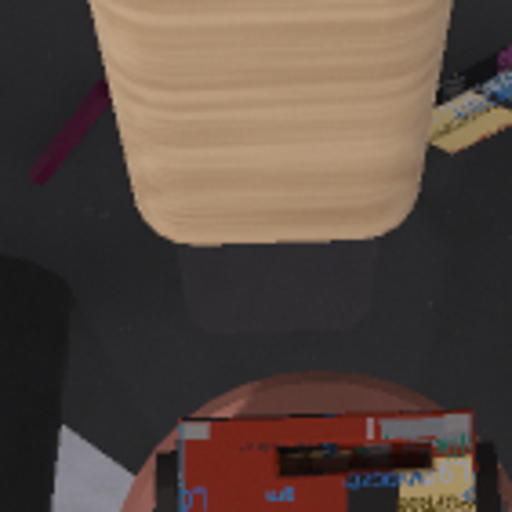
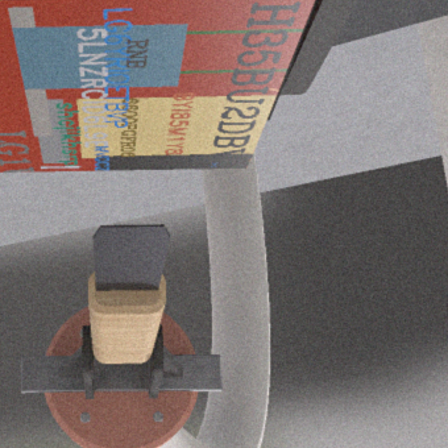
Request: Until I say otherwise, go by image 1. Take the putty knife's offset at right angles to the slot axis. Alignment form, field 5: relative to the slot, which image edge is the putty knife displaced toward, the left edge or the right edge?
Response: Left edge

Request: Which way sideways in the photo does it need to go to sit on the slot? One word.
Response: right

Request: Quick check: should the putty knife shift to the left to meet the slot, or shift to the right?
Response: It should shift to the right.
